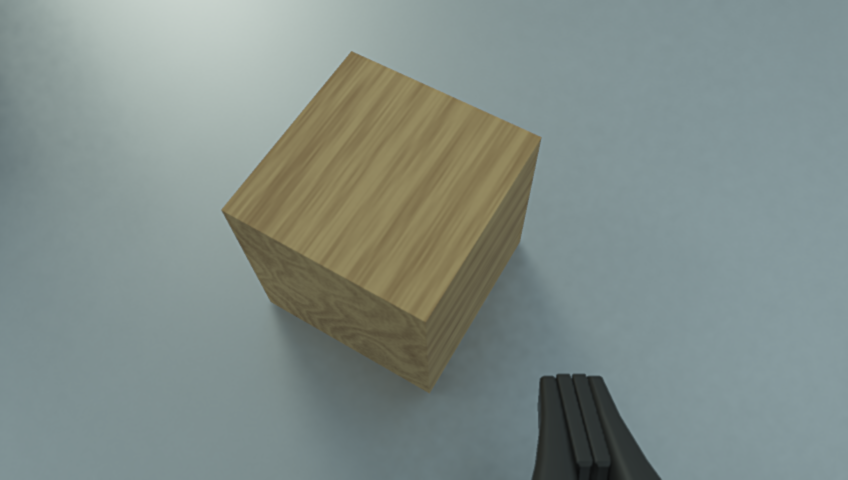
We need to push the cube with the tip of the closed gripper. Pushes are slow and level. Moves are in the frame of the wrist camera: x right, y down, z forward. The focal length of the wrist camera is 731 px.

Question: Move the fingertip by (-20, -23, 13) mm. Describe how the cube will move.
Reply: It slides along with almost no turn.

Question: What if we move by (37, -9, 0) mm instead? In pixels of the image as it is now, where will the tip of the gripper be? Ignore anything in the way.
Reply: (800, 331)

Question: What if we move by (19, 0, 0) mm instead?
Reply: (688, 388)
